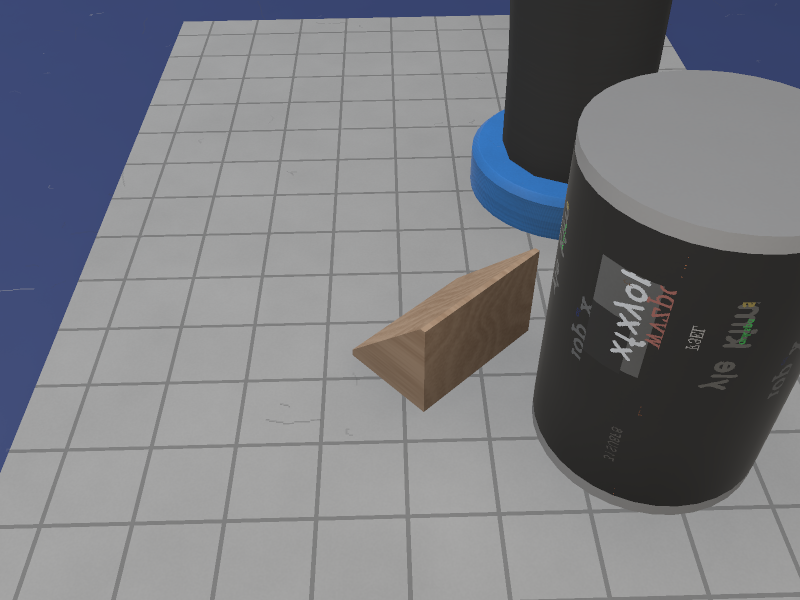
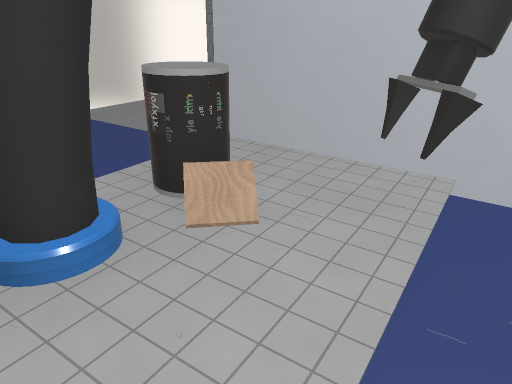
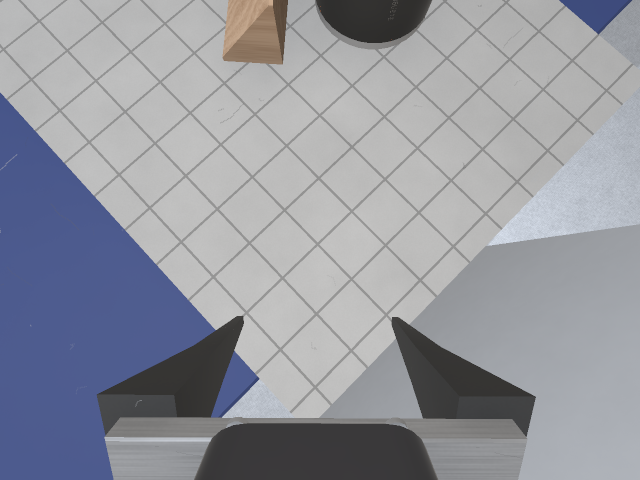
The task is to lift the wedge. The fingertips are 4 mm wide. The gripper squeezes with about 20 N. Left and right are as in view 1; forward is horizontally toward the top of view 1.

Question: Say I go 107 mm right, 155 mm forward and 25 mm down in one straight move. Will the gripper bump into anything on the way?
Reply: Yes.
